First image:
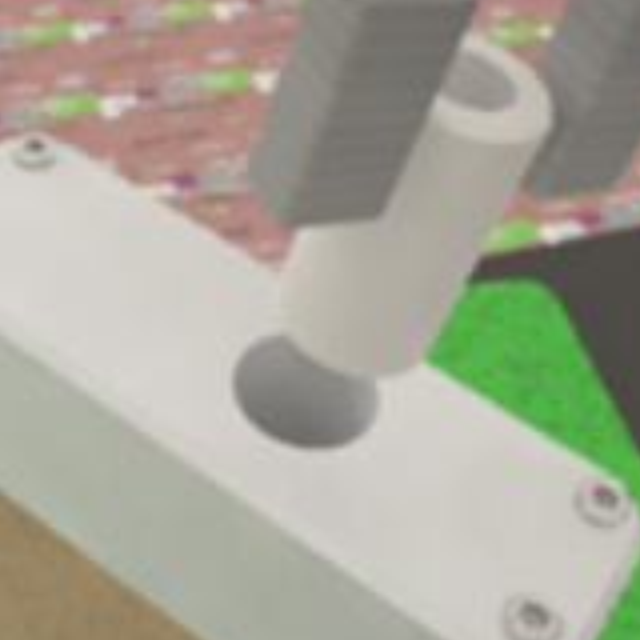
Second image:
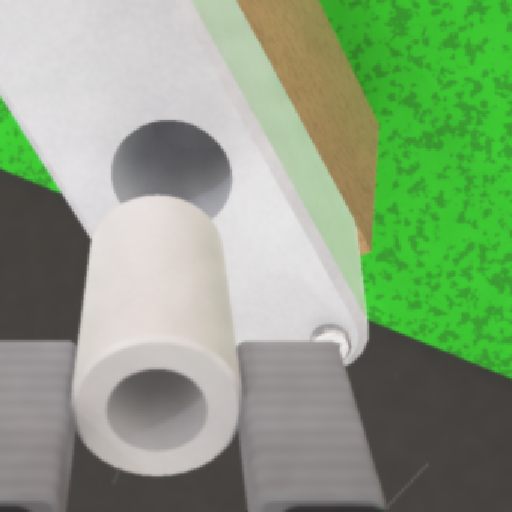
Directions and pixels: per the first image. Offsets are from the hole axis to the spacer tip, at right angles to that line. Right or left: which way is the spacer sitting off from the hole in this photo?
right

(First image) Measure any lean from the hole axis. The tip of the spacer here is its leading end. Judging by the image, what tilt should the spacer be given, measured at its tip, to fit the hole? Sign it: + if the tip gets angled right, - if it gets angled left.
6°

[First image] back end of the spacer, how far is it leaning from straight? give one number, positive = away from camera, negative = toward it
+5°

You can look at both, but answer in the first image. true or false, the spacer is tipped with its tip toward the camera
true

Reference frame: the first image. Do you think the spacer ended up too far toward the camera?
Yes

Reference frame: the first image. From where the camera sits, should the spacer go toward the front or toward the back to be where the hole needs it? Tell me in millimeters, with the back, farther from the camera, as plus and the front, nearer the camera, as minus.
+2.3 mm

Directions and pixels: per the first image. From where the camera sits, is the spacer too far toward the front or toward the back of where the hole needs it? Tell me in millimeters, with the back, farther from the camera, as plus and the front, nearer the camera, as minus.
-2.3 mm
